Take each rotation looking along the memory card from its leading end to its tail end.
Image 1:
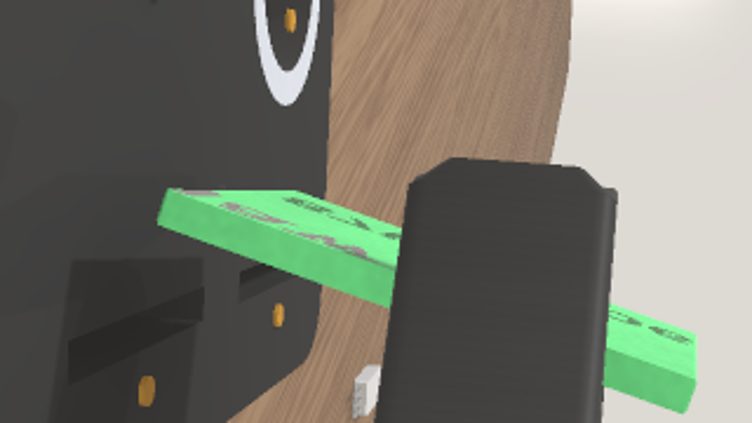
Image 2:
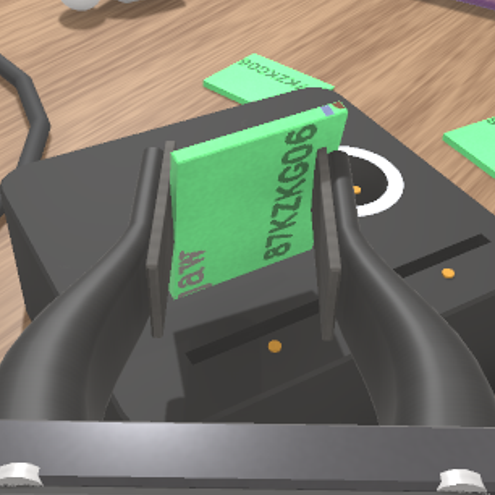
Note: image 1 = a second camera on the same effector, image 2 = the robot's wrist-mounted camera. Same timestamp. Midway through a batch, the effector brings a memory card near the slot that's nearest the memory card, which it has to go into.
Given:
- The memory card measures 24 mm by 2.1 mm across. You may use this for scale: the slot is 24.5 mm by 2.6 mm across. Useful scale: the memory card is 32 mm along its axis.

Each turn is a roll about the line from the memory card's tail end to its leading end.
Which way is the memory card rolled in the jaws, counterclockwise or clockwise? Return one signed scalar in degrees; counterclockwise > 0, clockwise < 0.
-27
